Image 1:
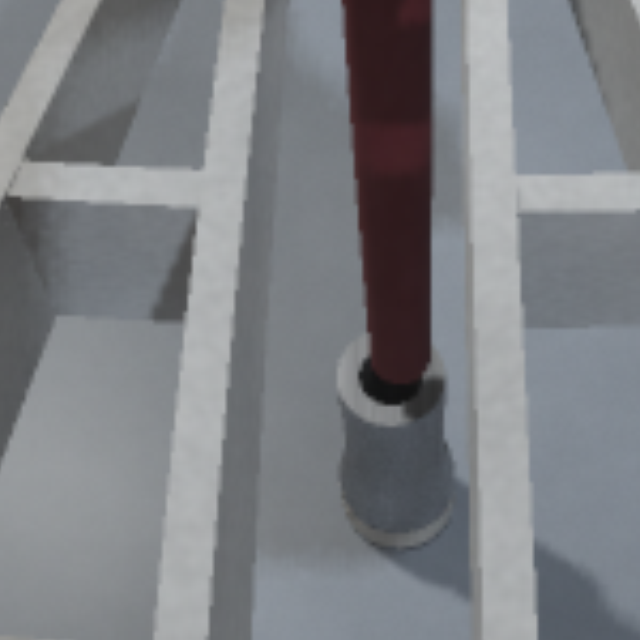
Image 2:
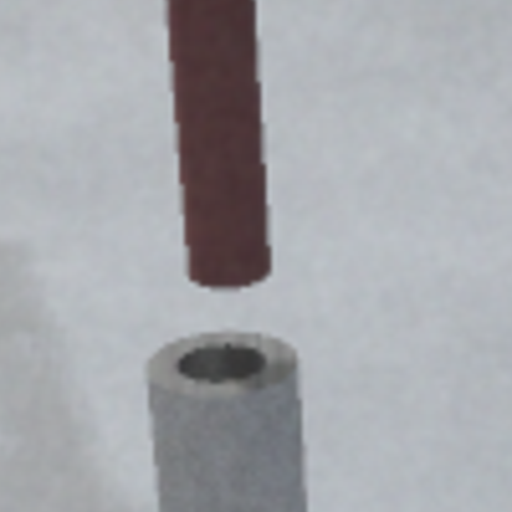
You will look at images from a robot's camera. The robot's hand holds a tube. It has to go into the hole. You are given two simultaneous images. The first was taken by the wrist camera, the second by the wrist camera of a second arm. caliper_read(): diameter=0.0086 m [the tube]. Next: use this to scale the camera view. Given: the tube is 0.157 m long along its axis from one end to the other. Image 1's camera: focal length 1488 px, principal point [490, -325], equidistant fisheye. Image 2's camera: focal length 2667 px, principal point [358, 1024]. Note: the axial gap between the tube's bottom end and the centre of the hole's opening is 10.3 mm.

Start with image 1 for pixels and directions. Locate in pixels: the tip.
[400, 356]
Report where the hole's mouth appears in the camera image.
[391, 376]
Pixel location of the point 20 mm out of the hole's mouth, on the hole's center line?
[388, 324]
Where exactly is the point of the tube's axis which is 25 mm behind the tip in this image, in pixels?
[397, 285]
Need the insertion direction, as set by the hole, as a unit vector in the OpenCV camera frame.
[-0.04, 0.75, 0.67]
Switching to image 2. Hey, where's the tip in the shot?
[229, 272]
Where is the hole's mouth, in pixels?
[222, 363]
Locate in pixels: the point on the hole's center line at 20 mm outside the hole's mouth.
[207, 176]
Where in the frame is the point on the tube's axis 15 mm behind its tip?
[219, 127]
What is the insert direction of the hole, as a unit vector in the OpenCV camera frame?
[0.04, 0.78, 0.62]
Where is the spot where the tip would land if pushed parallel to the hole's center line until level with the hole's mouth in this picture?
[236, 366]
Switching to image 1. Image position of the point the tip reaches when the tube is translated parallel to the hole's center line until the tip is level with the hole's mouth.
[401, 382]
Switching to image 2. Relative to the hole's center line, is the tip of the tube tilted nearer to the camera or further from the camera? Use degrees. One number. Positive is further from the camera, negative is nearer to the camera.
0
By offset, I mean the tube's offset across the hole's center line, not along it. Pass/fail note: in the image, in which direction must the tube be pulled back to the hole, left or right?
Left
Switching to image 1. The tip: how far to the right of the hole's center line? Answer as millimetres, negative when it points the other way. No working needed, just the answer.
1.5
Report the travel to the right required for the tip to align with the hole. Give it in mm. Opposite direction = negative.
-1.5
